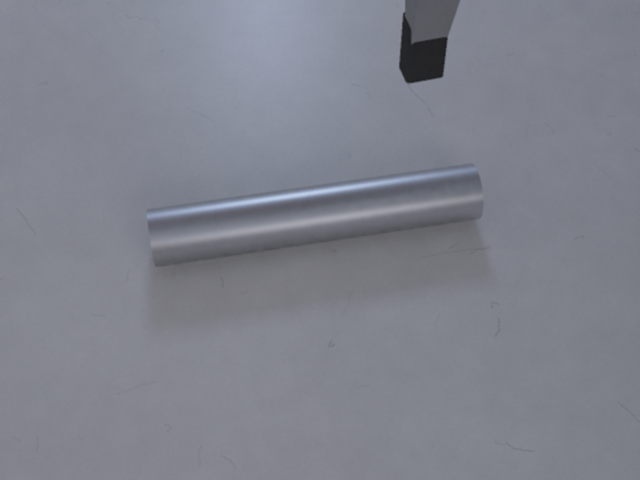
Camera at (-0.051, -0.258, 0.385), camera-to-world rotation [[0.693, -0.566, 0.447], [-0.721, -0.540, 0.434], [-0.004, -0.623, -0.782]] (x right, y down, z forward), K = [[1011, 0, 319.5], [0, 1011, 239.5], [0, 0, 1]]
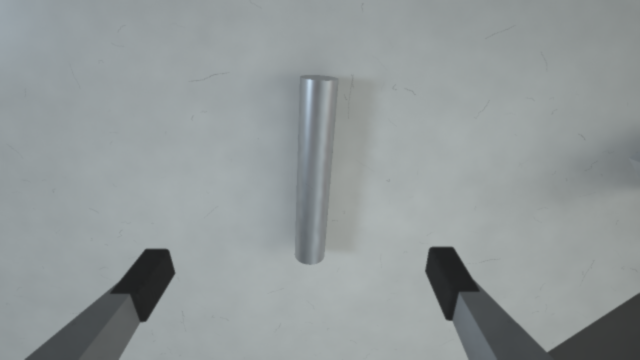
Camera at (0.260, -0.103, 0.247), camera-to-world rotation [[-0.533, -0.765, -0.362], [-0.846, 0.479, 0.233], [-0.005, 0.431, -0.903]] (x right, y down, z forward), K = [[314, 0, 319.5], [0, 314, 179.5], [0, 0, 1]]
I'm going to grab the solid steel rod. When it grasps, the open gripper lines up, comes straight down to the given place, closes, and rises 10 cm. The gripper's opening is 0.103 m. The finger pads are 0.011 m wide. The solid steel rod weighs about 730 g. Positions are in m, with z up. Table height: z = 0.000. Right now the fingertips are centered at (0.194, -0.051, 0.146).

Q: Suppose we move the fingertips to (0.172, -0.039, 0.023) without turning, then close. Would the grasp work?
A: No

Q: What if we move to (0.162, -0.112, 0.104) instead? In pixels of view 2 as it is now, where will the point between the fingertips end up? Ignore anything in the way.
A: (437, 198)

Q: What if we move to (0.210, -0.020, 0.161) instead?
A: (203, 291)
